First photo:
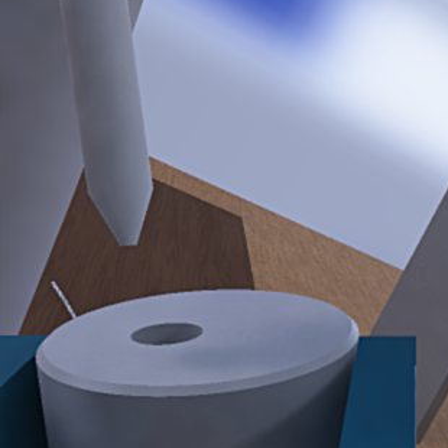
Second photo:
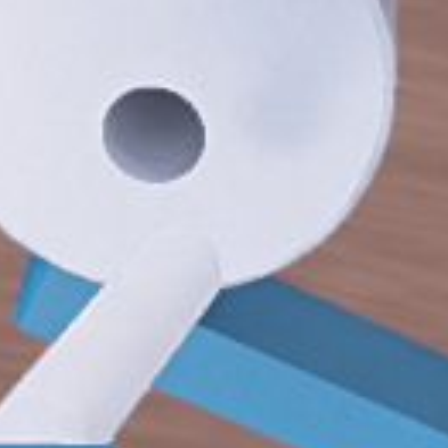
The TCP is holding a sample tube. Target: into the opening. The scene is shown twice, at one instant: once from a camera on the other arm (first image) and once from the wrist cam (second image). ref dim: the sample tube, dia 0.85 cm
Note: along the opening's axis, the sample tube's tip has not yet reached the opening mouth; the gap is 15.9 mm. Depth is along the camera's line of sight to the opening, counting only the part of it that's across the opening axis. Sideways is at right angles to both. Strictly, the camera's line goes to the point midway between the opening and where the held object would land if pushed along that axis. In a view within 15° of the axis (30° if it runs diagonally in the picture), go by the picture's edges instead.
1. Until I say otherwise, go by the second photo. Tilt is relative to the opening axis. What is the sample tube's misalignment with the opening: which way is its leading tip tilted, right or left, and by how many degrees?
Right, 11 degrees
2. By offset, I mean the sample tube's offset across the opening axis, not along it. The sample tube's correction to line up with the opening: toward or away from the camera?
Toward
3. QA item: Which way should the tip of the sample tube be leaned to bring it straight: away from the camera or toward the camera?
The tip should be leaned 4° away from the camera.
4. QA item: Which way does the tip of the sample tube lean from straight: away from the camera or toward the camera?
The tip leans 4° toward the camera.
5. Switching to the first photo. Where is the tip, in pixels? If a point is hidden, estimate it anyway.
(128, 245)
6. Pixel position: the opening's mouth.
(167, 333)
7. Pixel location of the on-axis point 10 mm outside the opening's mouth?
(161, 271)
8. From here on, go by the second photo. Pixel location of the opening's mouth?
(153, 135)
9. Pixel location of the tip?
(202, 240)
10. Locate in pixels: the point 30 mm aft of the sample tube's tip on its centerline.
(96, 372)
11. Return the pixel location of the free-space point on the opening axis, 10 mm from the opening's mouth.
(142, 168)
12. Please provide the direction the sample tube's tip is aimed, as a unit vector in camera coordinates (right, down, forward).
[0.19, -0.43, 0.88]
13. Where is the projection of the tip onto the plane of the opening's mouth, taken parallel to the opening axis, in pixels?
(216, 183)
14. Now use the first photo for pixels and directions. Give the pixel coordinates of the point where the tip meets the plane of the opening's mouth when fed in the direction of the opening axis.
(139, 351)
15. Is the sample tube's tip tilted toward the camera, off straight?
Yes.
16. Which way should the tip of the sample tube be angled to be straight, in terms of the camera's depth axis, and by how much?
Away from the camera, 12°
